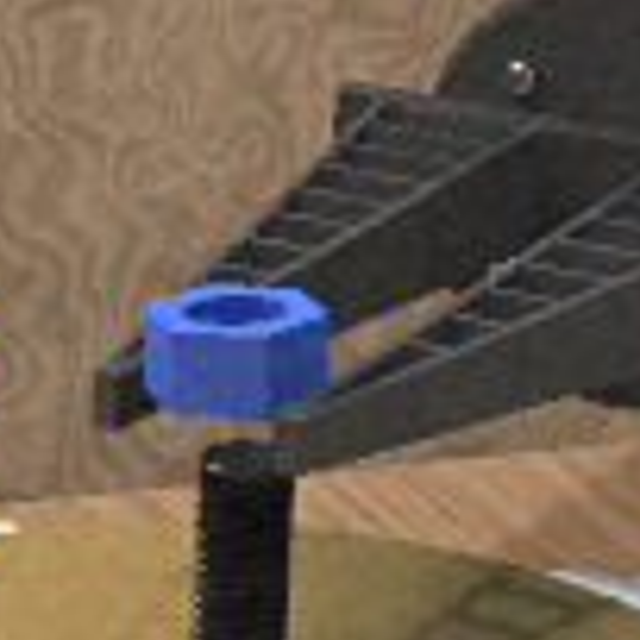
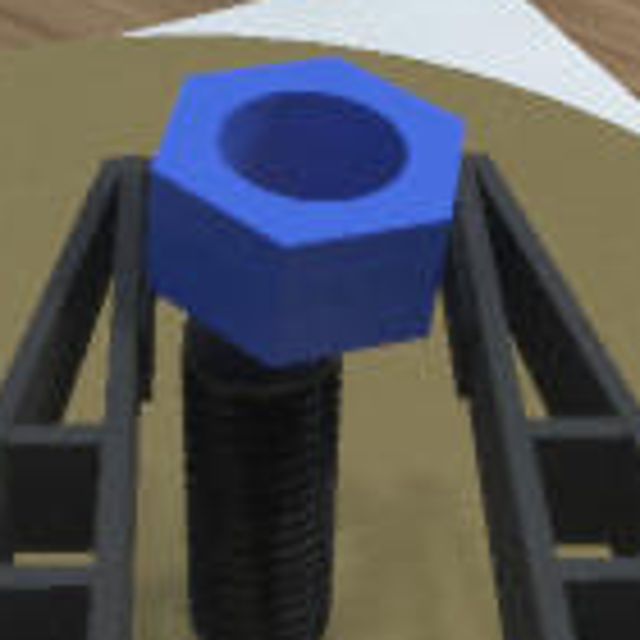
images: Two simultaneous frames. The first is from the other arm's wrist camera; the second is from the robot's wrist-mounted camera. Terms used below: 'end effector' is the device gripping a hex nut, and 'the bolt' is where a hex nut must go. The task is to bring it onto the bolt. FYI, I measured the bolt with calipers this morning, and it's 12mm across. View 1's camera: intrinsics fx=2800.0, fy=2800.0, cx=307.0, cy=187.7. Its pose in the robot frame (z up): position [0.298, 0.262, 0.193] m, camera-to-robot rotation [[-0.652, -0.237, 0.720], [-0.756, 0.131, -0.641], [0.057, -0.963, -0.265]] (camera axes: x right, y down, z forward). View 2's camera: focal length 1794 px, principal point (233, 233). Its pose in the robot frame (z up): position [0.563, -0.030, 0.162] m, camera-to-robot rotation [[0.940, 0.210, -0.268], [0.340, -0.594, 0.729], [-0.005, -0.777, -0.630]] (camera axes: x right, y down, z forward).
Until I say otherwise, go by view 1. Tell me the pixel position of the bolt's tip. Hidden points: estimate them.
(248, 456)
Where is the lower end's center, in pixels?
(237, 393)
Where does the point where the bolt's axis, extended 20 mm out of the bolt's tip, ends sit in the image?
(257, 294)
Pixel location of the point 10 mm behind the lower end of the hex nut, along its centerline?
(235, 311)
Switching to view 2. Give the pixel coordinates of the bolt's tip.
(261, 332)
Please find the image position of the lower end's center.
(298, 264)
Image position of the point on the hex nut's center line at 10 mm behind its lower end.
(312, 146)
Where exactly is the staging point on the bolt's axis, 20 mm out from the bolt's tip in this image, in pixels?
(263, 103)
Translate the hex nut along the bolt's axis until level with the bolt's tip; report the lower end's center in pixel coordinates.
(296, 340)
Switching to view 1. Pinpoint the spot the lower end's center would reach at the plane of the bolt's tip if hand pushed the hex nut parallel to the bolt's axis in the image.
(234, 449)
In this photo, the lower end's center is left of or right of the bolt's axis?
Left
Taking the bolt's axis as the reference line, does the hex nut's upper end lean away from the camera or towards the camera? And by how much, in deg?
Away, 1 degree
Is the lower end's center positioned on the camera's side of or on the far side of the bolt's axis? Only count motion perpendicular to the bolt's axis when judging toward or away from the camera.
Far side
